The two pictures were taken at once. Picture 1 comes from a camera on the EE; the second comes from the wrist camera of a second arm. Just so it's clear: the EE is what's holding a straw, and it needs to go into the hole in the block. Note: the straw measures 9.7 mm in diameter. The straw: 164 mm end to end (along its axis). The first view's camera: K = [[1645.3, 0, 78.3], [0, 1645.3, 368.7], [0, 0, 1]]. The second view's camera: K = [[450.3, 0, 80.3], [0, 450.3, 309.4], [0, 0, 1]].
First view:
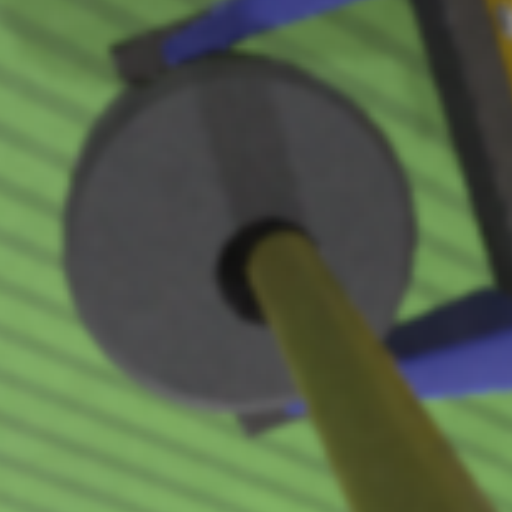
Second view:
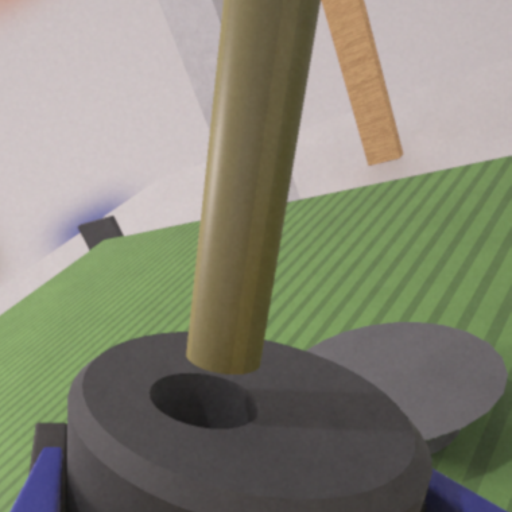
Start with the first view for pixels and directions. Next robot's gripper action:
It's lined up and straight, so guide it straight in.
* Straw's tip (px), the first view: (285, 268)
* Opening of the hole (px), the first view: (270, 272)
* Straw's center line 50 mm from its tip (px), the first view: (333, 354)
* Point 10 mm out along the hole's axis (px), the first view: (277, 286)
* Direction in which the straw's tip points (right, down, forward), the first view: [0.02, -0.24, 0.97]
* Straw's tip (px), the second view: (222, 358)
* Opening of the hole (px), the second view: (203, 397)
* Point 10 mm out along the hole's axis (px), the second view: (210, 334)
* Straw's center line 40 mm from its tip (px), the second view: (268, 18)
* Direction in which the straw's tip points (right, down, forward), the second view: [-0.02, 0.94, 0.34]
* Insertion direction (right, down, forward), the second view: [-0.02, 0.94, 0.34]
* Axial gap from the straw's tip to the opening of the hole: 7.4 mm
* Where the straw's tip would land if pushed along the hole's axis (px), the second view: (216, 405)
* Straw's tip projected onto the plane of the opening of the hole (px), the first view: (280, 258)
